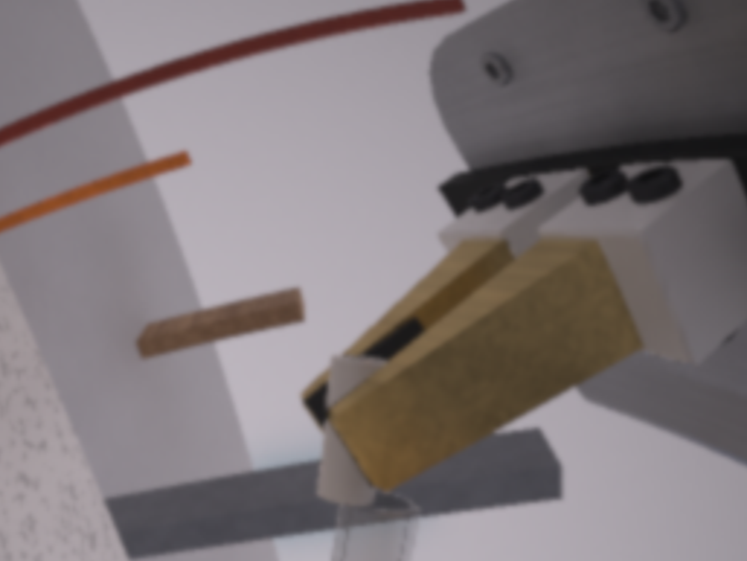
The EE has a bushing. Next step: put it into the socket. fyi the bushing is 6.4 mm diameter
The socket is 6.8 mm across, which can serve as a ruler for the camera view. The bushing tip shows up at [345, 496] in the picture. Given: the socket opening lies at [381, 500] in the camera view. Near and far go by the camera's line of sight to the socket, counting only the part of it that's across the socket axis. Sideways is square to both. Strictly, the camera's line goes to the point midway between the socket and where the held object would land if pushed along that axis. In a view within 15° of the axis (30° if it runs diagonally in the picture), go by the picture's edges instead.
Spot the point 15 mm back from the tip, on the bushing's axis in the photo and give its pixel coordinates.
[360, 360]
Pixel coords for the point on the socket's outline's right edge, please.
[410, 505]
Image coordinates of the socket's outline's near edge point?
[380, 508]
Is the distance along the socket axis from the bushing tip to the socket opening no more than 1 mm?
yes
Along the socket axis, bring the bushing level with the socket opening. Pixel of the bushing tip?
[345, 497]
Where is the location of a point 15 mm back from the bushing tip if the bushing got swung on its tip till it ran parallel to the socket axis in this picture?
[360, 360]
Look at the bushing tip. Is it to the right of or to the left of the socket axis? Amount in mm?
left, 4 mm
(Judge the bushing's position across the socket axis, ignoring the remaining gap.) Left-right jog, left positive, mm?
-4 mm
